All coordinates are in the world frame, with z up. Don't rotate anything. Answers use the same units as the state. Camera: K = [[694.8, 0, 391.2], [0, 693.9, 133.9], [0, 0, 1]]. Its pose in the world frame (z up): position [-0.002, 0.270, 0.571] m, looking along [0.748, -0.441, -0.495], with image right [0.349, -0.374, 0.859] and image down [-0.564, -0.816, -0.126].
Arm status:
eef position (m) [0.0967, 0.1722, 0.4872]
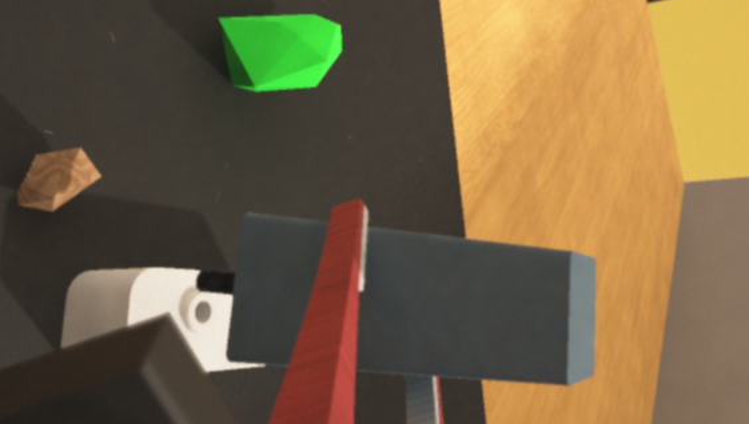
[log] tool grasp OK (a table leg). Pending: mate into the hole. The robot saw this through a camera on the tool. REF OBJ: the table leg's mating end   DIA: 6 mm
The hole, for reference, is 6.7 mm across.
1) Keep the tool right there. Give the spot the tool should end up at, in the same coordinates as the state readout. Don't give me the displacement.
[0.0967, 0.1722, 0.4872]

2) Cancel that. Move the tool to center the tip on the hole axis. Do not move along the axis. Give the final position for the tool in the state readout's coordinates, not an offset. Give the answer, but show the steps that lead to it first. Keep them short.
Now at [0.0967, 0.1722, 0.4872]
Move by [0.0073, -0.0194, 0.0000]
x: 0.0967 + 0.0073 = 0.1040
y: 0.1722 - 0.0194 = 0.1528
z: 0.4872 + 0.0000 = 0.4872
Answer: [0.1040, 0.1528, 0.4872]
